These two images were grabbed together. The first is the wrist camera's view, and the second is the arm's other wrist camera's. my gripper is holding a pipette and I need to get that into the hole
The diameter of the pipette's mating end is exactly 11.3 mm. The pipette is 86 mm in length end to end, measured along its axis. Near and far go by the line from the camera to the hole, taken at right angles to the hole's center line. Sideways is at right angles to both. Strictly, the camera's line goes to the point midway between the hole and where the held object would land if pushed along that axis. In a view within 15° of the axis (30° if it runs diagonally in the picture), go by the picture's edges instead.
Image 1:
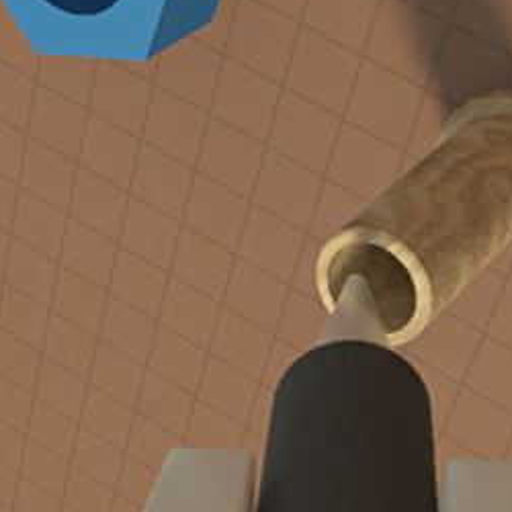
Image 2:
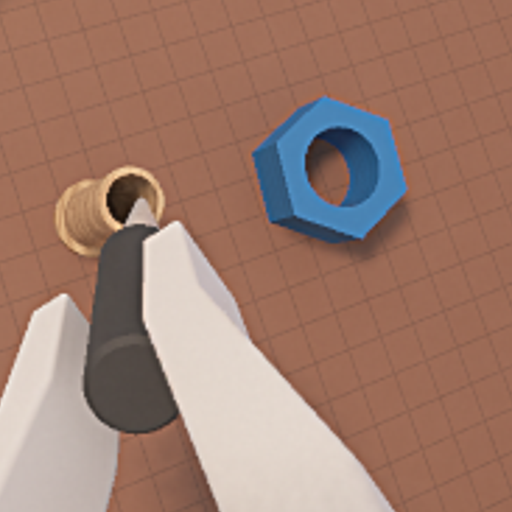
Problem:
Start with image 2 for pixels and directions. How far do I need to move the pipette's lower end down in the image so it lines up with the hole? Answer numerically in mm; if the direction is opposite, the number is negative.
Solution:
-1

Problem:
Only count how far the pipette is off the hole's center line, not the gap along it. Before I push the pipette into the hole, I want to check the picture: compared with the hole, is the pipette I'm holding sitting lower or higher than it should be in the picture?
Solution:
lower

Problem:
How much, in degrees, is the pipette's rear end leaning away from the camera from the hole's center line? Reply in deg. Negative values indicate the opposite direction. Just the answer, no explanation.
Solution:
-25

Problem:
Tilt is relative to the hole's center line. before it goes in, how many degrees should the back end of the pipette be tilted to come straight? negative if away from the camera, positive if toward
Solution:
-25°

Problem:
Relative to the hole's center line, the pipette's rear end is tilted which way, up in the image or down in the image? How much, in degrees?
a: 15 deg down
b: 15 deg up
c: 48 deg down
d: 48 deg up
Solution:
a

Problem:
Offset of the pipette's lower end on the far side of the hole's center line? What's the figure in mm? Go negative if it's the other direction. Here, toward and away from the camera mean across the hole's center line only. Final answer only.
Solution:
+1

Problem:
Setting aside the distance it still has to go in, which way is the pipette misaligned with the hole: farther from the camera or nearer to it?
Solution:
Farther
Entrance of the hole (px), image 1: [371, 288]
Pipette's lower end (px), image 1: [356, 283]
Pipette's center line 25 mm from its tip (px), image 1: [353, 366]
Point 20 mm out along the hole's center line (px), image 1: [283, 370]
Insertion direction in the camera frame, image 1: [0.51, -0.49, 0.70]
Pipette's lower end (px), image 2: [141, 202]
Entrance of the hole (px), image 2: [132, 200]
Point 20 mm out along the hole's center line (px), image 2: [158, 189]
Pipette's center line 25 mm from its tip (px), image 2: [140, 241]
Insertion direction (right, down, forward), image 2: [-0.24, 0.21, 0.95]
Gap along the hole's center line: 2 mm
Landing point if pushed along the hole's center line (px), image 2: [139, 204]
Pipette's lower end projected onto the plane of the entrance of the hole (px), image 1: [364, 275]

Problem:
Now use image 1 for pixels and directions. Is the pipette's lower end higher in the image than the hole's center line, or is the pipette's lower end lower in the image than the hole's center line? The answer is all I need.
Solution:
Higher

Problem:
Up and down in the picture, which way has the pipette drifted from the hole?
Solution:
Up
